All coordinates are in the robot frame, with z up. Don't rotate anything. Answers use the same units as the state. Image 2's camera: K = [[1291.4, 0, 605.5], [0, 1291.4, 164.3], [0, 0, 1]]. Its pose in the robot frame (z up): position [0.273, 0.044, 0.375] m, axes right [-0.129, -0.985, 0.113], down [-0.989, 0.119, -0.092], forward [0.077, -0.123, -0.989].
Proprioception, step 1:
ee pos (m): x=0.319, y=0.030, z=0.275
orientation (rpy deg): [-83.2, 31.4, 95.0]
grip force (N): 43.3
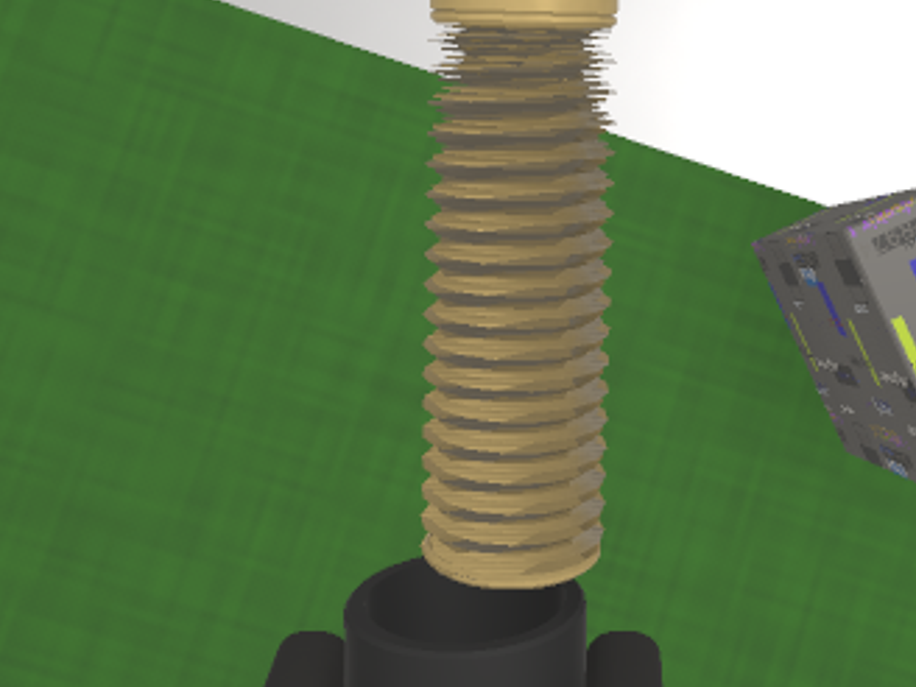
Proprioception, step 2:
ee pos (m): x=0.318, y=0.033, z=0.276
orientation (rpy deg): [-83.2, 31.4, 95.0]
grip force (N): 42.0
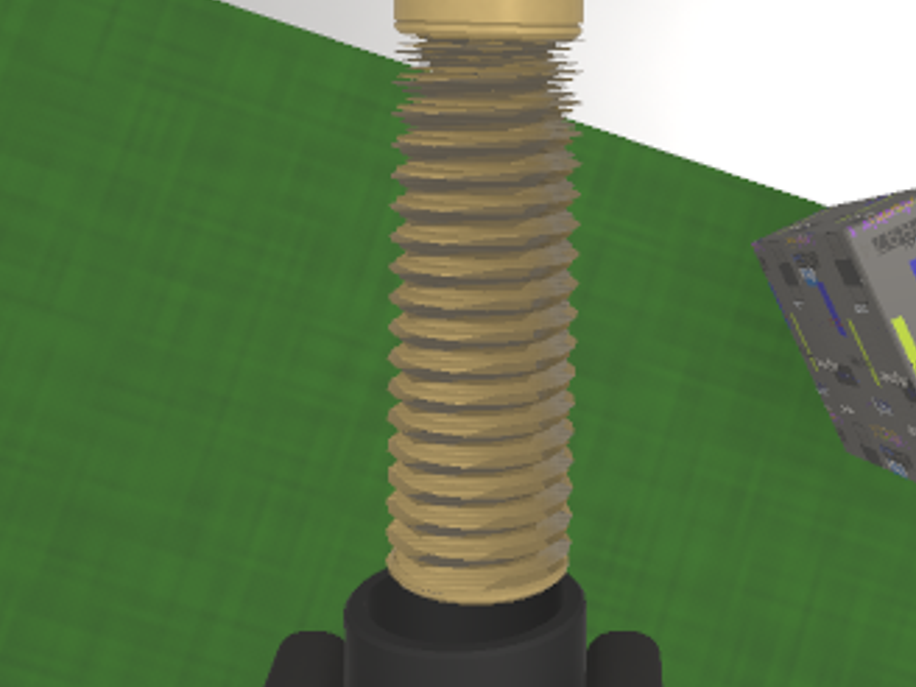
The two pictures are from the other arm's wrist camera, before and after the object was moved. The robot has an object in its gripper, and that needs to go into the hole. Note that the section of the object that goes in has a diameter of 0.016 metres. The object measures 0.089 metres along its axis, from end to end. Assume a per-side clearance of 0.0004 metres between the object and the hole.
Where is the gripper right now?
x=0.318, y=0.033, z=0.276

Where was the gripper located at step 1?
x=0.319, y=0.030, z=0.275

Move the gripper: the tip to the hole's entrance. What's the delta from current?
x=-0.002, y=0.001, z=0.002

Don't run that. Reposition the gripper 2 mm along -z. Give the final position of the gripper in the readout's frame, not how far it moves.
x=0.318, y=0.033, z=0.274
